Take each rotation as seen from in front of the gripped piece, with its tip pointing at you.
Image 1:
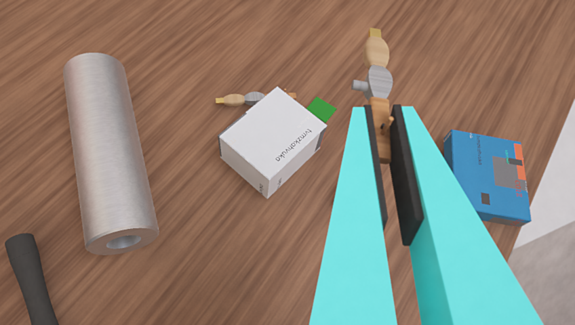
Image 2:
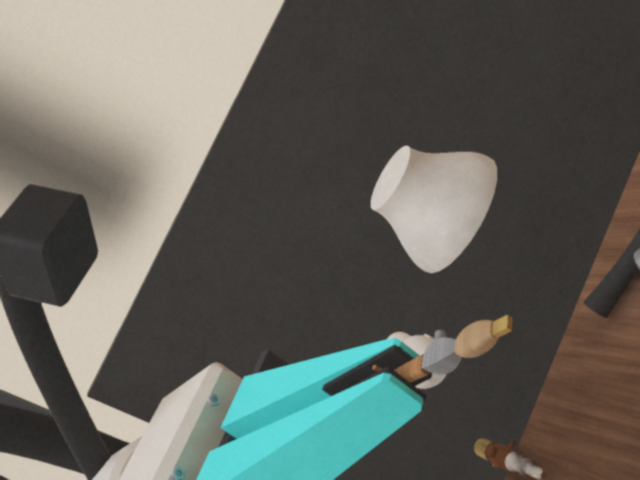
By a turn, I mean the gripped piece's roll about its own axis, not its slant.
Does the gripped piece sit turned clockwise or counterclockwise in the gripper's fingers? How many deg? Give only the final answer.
Counterclockwise, 11 deg
